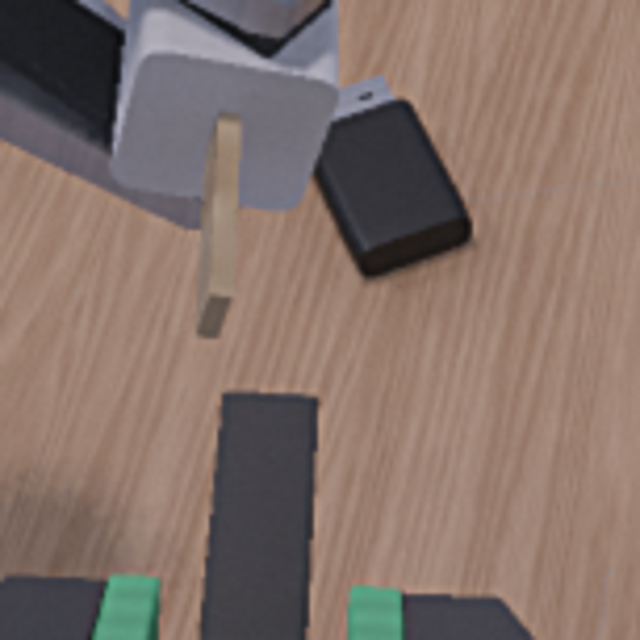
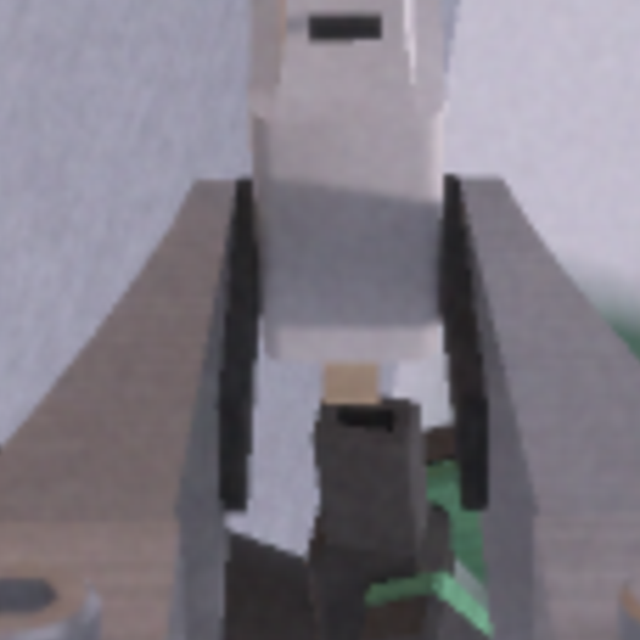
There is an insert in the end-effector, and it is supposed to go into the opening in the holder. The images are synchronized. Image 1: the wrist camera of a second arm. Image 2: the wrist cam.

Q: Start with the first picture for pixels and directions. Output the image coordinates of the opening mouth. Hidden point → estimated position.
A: (269, 434)

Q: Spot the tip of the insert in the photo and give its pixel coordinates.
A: (213, 317)

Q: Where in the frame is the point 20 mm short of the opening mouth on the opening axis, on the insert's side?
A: (290, 137)

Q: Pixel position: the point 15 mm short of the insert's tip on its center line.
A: (225, 96)

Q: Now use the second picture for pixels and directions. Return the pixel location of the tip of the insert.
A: (351, 396)

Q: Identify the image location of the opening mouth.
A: (365, 417)

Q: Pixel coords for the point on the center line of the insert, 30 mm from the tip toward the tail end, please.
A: (346, 109)

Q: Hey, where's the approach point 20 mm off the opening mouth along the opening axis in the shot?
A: (345, 232)

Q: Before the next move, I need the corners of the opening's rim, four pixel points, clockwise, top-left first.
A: (338, 404), (397, 411), (392, 431), (334, 423)

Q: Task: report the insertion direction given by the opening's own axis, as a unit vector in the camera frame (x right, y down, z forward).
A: [0.09, 0.68, 0.72]

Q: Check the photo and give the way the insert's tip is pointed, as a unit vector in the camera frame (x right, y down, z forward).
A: [0.03, 0.65, 0.76]

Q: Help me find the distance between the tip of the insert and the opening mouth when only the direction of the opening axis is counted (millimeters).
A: 6.8 mm

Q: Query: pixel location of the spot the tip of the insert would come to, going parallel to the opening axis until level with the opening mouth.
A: (358, 456)

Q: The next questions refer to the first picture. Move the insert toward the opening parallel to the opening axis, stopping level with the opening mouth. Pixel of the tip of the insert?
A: (201, 429)

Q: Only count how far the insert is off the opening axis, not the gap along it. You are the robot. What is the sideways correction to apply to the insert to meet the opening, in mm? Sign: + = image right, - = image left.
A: +3.1 mm

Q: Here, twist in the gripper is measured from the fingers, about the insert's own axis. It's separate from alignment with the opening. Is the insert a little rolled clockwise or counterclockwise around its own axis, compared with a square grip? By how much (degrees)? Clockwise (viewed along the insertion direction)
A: Counterclockwise, 0.1°

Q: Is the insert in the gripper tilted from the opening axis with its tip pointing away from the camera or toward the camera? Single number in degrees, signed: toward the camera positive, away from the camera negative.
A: -3.8

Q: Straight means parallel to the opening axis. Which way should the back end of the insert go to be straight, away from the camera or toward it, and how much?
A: Away from the camera, 3.8 degrees.

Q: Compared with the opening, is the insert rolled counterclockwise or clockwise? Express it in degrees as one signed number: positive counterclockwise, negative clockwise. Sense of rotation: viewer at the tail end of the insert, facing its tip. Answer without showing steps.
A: 12.1

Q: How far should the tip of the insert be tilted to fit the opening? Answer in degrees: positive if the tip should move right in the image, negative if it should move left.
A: -2.4°

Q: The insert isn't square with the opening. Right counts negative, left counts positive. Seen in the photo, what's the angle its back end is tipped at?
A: 2.4°

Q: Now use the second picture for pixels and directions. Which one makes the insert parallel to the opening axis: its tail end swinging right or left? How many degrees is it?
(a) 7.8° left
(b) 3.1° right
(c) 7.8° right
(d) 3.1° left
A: d

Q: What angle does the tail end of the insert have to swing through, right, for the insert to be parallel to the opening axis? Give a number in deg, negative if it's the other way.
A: -3.1
